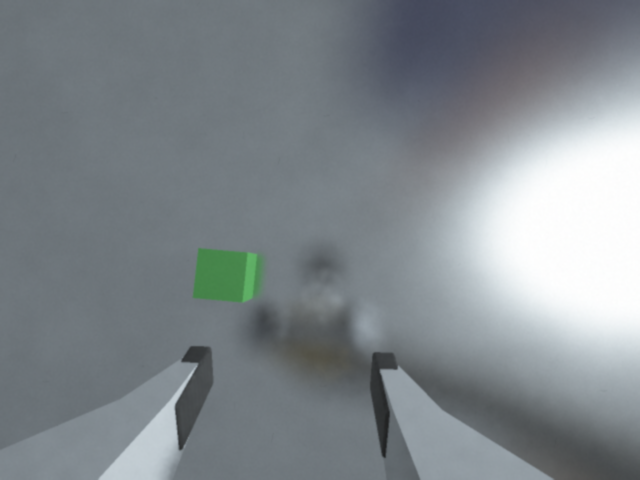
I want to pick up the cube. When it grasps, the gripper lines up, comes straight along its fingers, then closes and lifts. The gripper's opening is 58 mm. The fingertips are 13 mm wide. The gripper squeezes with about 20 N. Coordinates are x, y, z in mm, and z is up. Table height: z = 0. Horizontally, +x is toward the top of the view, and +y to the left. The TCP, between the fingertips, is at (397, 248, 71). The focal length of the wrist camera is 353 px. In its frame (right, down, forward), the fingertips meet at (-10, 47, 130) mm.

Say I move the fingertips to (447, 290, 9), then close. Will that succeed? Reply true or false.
true

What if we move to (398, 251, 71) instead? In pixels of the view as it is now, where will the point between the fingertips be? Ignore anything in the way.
(285, 364)

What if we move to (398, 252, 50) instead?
(287, 349)

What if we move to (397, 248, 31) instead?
(299, 344)

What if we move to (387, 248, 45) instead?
(296, 374)
